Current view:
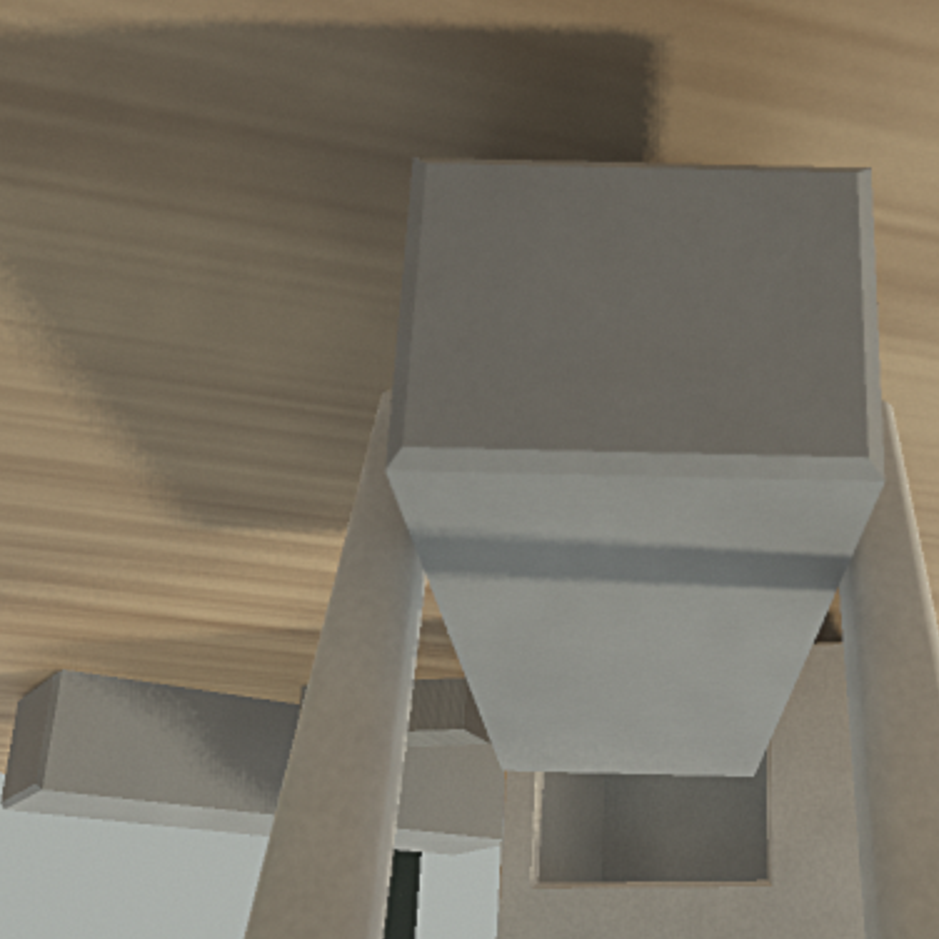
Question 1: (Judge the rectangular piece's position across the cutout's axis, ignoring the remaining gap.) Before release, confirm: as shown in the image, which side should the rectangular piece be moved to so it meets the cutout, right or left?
Left
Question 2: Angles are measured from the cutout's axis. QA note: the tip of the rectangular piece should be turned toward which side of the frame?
Right
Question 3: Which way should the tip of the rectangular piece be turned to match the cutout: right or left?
Right
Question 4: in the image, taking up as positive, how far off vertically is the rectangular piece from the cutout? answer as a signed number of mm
+6 mm
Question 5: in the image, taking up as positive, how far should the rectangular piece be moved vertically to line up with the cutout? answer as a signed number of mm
-6 mm
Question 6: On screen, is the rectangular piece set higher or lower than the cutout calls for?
higher
